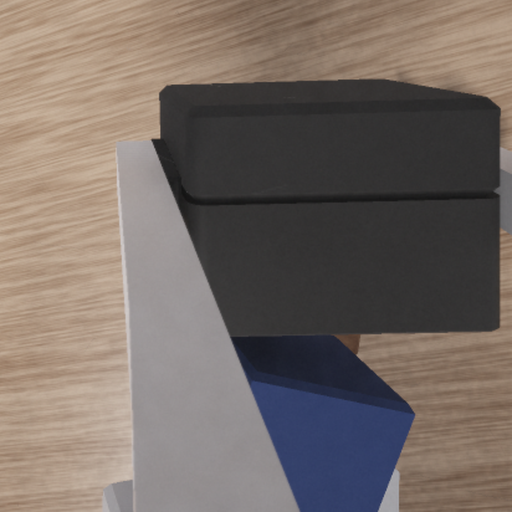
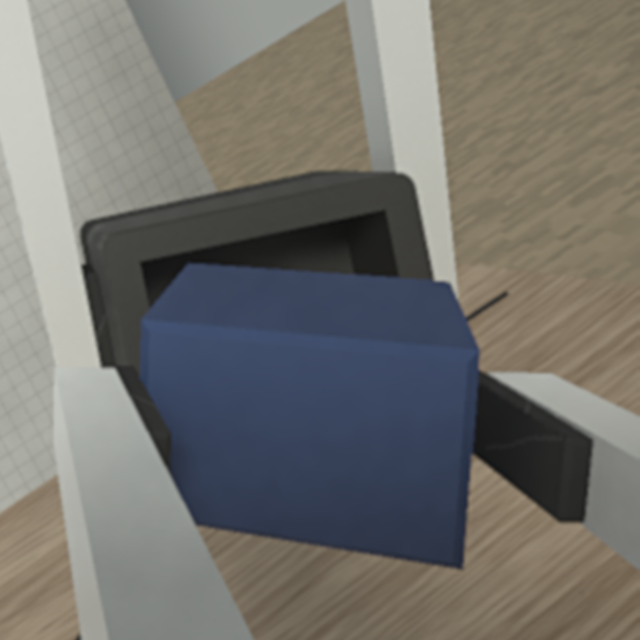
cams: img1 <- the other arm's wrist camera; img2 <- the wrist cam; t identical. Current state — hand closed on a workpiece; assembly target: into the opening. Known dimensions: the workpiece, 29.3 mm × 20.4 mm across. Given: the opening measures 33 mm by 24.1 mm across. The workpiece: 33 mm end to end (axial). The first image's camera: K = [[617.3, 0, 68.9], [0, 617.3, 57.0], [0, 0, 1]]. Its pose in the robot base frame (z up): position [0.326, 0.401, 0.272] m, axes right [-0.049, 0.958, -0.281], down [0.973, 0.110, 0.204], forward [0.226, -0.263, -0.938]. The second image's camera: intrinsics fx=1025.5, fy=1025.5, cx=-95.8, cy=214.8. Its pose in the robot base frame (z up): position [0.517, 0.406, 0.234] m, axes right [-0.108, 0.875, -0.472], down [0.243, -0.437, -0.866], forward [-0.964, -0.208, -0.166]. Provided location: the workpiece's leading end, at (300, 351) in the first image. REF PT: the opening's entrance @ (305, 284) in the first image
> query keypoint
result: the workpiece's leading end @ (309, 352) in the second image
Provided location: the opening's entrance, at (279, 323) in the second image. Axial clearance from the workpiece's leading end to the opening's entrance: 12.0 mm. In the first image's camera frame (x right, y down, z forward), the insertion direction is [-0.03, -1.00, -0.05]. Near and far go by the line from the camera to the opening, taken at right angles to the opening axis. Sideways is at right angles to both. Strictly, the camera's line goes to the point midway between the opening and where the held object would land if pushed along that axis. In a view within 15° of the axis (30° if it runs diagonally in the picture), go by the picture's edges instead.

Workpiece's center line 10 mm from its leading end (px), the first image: (280, 406)
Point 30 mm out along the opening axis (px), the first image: (307, 464)
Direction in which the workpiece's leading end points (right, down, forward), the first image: [0.32, -0.95, -0.06]
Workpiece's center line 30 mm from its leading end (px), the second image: (296, 431)
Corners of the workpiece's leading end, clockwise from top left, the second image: (197, 270), (439, 287), (428, 439), (192, 410)
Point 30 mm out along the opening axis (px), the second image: (365, 368)
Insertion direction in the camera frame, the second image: [0.06, -0.05, 1.00]
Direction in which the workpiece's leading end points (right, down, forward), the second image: [0.40, -0.13, 0.91]
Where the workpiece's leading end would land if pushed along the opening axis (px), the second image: (279, 335)
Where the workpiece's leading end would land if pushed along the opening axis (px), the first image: (299, 280)
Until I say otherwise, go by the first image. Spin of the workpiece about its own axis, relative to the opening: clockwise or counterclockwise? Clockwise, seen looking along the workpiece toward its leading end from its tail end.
Clockwise
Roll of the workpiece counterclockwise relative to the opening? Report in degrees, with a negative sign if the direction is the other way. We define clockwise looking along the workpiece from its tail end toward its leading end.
-13
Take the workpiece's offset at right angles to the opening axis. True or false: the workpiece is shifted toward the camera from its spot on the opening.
False
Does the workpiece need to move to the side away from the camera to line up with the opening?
No
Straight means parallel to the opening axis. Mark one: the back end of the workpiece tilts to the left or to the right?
left
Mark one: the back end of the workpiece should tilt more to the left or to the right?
right
